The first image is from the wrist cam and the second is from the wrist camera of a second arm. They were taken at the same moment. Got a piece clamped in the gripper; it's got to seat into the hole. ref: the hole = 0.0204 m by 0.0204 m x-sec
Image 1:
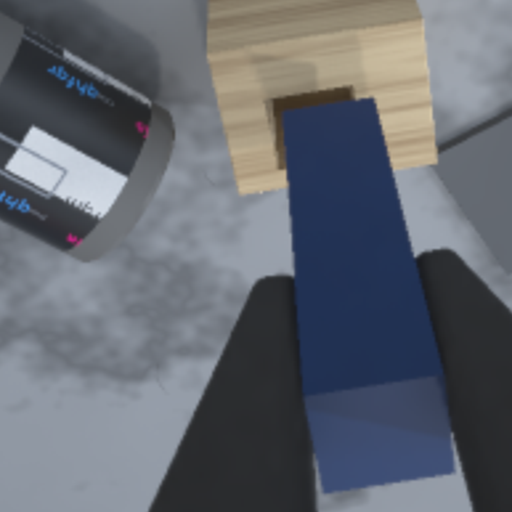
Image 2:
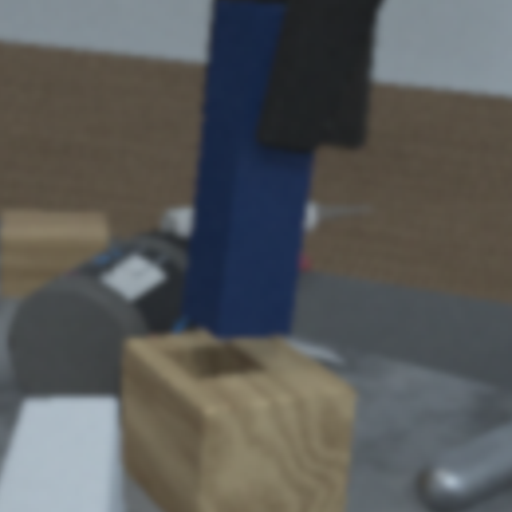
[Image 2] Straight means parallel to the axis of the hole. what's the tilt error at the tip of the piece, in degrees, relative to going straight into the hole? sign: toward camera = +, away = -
+2°

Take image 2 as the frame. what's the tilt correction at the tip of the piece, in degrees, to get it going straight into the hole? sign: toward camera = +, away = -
-2°

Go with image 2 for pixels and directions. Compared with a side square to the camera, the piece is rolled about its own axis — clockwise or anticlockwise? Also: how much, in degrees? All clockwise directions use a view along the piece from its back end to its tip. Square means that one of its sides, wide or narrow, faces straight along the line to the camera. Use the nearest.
anticlockwise, 29 deg

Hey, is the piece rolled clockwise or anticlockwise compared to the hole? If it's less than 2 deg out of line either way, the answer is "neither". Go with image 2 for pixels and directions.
neither

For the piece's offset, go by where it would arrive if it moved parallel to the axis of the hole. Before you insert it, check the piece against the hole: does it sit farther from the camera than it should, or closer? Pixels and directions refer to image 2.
Closer

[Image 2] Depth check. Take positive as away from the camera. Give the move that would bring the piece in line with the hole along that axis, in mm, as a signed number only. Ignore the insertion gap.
+2
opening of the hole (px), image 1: (314, 128)
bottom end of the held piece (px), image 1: (334, 142)
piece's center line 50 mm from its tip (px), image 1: (360, 304)
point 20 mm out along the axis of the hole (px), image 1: (322, 184)
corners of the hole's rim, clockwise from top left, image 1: (263, 99), (353, 85), (363, 156), (278, 170)
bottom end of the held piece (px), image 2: (235, 325)
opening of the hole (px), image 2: (214, 360)
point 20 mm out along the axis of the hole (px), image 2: (219, 284)
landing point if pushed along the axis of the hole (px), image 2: (232, 364)
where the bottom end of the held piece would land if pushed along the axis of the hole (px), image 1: (329, 115)
